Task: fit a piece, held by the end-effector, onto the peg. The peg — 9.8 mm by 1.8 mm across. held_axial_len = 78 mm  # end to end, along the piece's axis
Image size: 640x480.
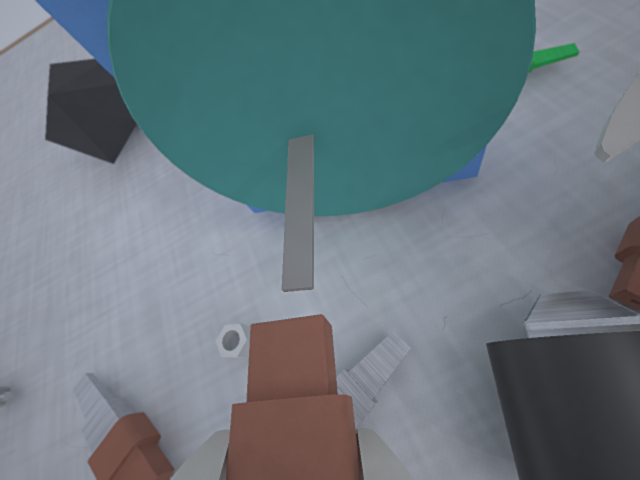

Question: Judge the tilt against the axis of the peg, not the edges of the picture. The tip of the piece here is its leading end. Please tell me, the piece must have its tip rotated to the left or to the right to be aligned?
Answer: To the right.
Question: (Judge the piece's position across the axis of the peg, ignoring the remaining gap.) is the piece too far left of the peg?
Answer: yes
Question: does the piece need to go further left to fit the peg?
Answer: no
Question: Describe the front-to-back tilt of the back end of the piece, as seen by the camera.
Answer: Leaning toward the camera
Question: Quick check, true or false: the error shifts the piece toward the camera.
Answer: True
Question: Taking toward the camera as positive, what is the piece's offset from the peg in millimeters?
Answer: 3.4 mm
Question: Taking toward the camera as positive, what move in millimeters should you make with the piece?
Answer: -3.4 mm
